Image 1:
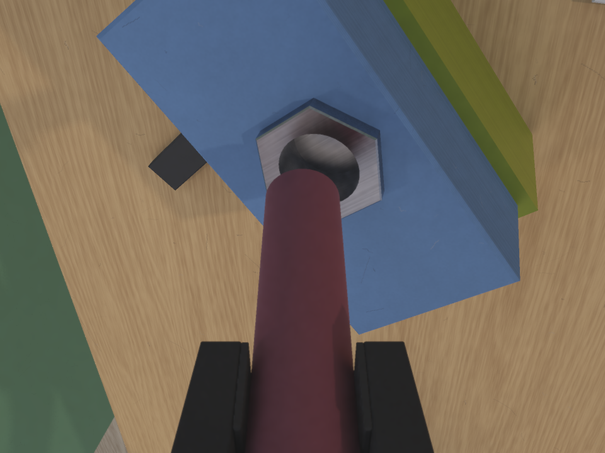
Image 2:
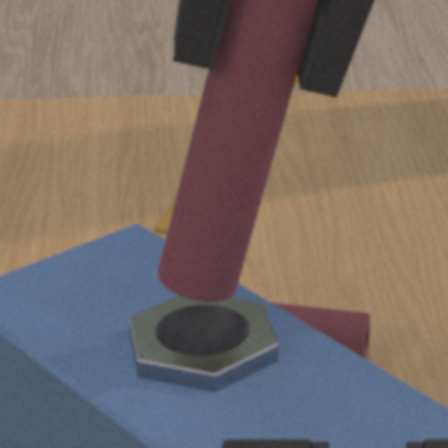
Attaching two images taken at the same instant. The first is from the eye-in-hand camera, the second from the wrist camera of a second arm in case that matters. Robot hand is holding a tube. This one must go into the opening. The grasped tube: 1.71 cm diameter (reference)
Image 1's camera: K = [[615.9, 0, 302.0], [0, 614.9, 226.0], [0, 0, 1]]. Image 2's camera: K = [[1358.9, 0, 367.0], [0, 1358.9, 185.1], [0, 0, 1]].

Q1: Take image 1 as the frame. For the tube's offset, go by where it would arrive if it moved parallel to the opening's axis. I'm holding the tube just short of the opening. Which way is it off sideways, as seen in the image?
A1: Left.
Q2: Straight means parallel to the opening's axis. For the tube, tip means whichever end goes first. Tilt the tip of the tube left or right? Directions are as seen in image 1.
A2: Right
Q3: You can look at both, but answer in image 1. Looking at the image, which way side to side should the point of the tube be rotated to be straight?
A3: Right
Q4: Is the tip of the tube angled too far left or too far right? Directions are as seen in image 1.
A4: Too far left
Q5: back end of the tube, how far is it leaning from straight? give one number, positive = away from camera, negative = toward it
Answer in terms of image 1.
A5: -5°
